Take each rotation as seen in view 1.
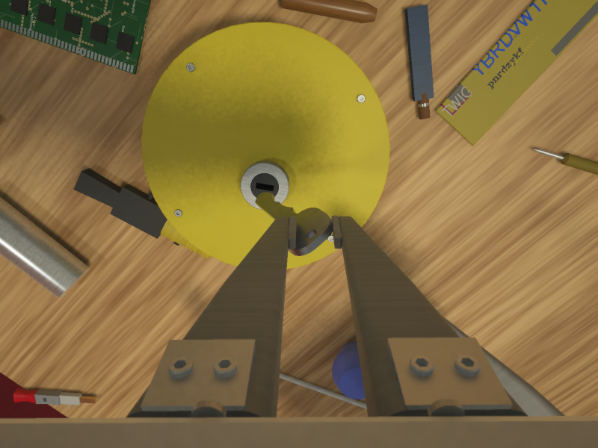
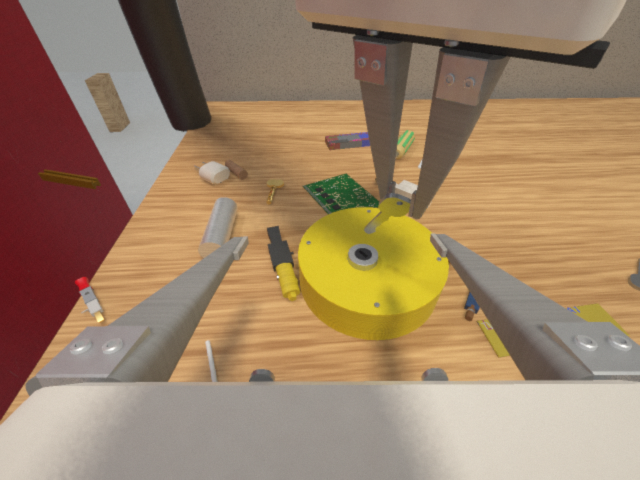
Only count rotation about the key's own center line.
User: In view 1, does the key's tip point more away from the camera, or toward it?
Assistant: away
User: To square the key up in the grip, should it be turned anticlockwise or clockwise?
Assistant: clockwise
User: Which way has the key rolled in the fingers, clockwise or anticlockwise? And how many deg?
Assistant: anticlockwise, 30°
